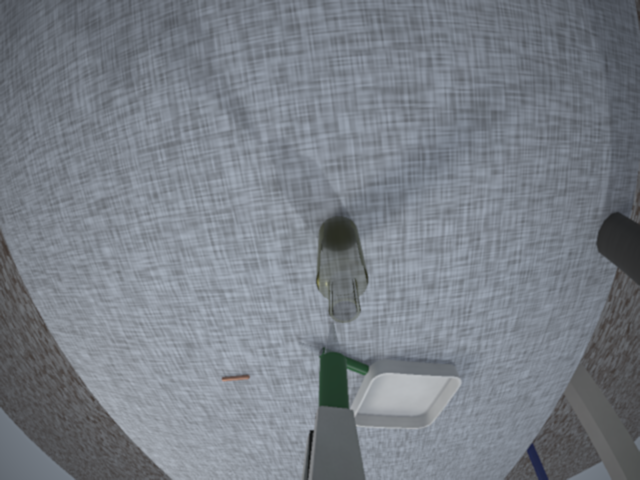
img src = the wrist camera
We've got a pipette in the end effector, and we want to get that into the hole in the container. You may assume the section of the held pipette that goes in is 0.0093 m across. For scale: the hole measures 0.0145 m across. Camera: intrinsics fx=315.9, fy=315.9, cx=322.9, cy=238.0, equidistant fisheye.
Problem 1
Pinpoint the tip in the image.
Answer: [332, 323]

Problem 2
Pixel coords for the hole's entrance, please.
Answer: [344, 311]

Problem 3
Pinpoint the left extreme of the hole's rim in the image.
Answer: [332, 311]

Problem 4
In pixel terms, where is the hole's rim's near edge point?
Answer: [344, 300]

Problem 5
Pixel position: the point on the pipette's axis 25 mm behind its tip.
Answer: [332, 355]

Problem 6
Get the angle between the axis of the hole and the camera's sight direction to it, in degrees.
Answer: 38

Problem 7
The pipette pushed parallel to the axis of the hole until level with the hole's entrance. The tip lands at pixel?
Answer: [332, 314]

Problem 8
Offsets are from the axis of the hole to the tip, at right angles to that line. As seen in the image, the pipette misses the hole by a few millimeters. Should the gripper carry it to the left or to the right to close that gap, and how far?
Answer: To the right, 7 mm

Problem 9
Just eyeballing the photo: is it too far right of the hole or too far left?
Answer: It's too far left.

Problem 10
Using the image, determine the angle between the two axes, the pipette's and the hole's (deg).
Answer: 0

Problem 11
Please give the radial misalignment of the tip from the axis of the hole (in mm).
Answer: 8
